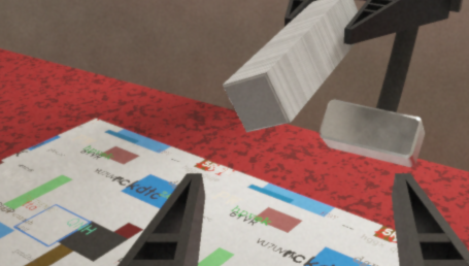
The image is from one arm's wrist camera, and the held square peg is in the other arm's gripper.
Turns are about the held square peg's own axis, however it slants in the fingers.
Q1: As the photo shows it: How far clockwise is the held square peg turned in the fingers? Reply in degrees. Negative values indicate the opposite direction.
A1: -26

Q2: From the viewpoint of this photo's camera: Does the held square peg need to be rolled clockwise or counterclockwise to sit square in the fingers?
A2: clockwise

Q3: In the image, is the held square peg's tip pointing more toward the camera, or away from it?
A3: toward
